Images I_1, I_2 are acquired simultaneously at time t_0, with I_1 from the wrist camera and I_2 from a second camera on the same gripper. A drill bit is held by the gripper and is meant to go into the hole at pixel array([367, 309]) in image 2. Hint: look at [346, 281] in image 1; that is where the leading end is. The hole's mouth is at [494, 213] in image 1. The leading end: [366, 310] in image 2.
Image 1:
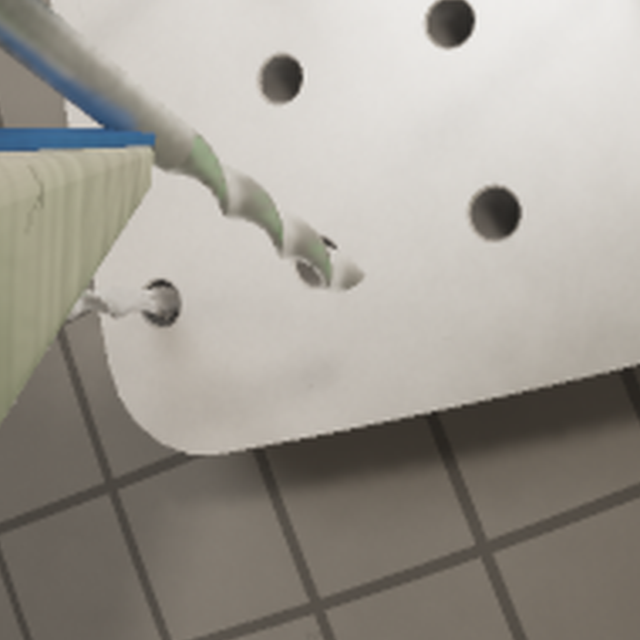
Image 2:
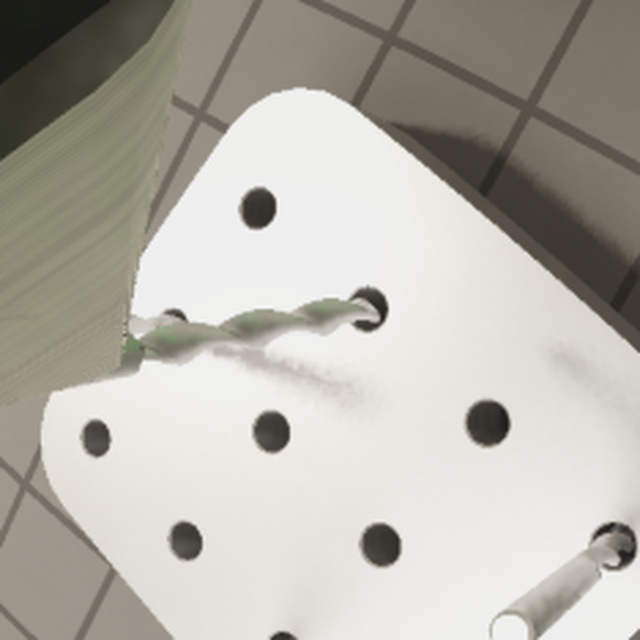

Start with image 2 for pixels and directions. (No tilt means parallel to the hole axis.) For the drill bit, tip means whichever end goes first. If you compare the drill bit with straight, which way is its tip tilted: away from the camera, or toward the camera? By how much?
Toward the camera, 14 degrees
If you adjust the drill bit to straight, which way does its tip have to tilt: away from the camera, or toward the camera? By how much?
Away from the camera, 14 degrees
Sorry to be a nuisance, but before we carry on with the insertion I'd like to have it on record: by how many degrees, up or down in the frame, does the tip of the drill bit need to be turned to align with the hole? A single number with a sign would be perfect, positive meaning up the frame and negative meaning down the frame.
-10°
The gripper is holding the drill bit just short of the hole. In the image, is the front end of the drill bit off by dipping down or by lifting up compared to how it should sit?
up
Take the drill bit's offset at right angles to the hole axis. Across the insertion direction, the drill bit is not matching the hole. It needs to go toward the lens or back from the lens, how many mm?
Back from the lens, 8 mm.
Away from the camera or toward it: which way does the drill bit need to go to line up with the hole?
away
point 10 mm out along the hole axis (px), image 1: [453, 207]
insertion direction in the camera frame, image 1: [0.39, 0.15, 0.91]
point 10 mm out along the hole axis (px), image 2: [326, 305]
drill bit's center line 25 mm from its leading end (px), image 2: [153, 348]
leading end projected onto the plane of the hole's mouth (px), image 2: [438, 317]
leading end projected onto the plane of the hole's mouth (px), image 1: [435, 282]
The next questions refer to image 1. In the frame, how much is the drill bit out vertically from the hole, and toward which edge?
7 mm, toward the bottom edge
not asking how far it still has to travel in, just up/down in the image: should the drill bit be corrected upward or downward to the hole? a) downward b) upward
b
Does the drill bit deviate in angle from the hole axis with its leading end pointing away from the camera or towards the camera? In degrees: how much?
0 degrees
